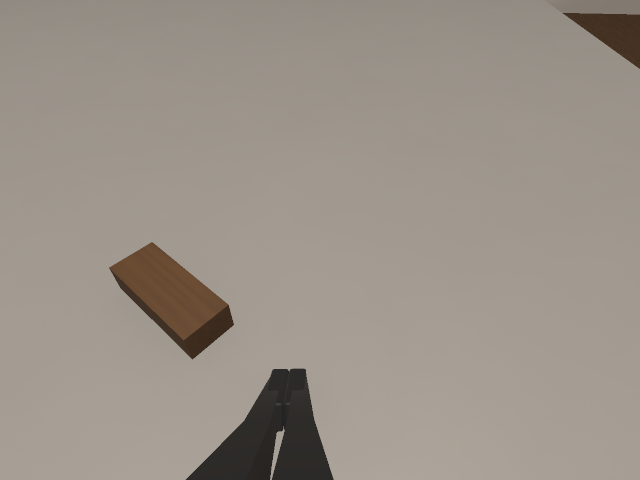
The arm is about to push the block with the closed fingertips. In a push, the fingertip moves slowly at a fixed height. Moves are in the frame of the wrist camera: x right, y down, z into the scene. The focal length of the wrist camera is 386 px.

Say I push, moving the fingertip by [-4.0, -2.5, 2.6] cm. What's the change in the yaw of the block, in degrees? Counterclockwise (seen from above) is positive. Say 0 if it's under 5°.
9

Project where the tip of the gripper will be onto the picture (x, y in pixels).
[204, 302]

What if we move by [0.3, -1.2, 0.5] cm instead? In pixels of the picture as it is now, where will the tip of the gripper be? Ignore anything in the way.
[297, 343]
